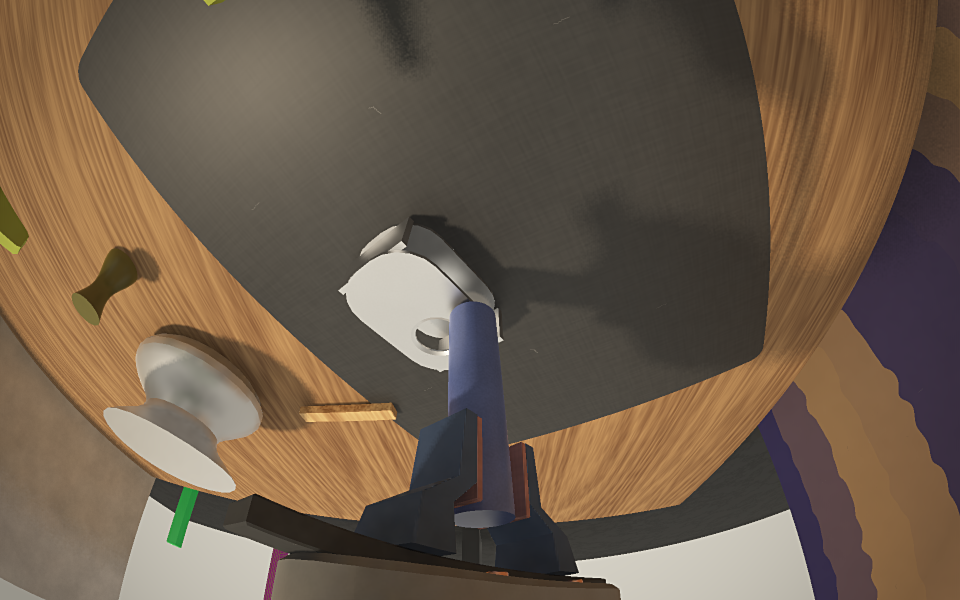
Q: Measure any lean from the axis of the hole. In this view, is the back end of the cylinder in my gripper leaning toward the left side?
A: No
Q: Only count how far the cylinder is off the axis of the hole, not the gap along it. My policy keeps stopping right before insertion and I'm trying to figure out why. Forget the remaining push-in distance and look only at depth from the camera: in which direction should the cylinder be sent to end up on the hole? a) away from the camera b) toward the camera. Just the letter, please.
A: a
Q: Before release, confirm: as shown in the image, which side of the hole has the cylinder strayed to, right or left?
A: Right
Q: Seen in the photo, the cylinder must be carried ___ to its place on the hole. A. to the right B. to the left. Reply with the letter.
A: B
